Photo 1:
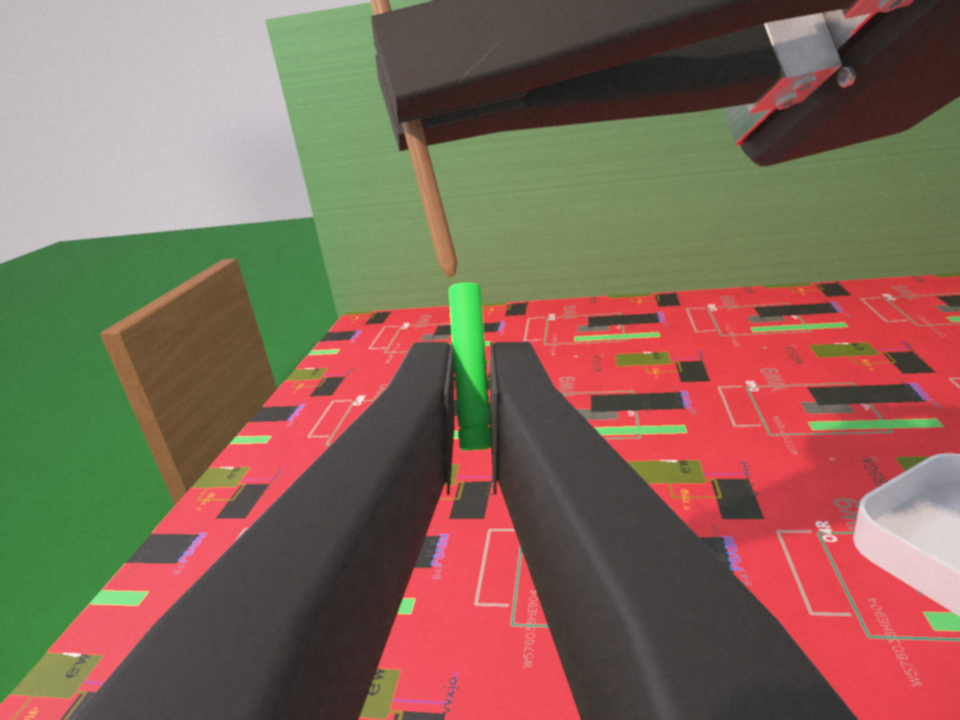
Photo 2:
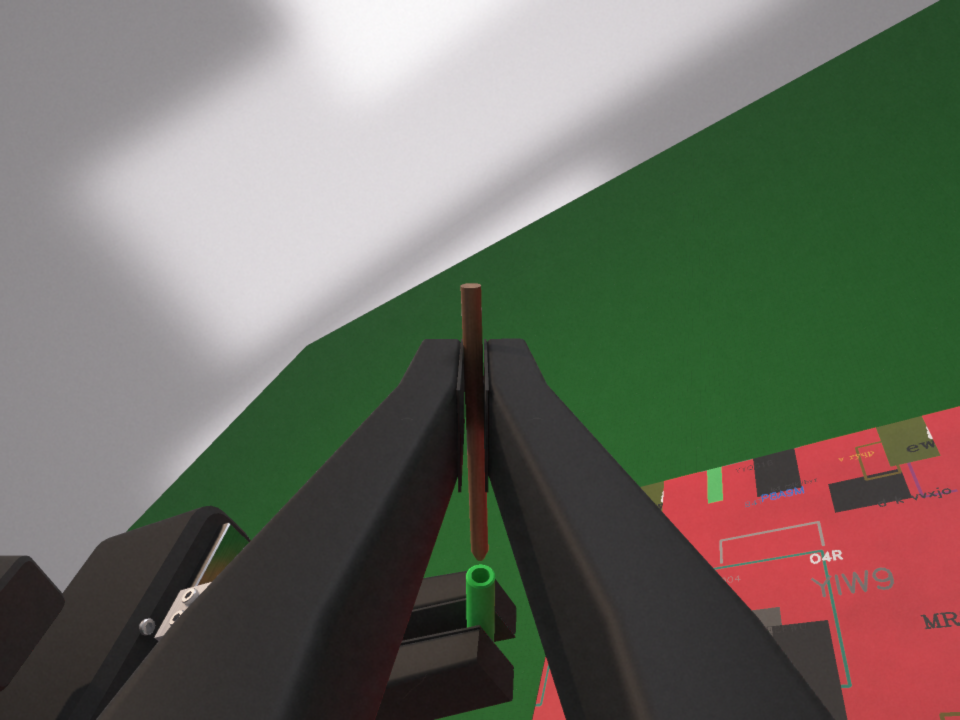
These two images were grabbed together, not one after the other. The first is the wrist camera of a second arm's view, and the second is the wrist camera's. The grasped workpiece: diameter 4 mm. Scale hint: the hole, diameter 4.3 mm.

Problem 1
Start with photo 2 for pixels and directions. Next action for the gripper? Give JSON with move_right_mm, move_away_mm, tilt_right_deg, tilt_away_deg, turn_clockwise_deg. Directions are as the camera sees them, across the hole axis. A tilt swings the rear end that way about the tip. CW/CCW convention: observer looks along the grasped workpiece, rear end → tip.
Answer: {"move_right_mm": 0.1, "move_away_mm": -2.7, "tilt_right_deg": 2, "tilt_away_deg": -11, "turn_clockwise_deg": 0}
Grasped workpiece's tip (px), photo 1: [451, 275]
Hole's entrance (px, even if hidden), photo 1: [464, 286]
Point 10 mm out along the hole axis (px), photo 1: [461, 241]
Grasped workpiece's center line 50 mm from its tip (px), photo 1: [394, 56]
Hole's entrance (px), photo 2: [480, 575]
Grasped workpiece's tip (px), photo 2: [479, 558]
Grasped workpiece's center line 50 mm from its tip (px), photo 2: [473, 357]
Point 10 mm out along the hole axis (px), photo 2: [480, 545]
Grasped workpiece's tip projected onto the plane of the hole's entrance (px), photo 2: [480, 565]
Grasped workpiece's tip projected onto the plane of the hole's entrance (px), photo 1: [452, 287]
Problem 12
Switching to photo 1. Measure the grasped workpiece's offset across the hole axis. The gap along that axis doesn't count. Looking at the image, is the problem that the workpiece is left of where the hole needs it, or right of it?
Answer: It's left of it.
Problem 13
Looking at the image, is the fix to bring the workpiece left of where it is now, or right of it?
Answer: The fix is to bring it right.
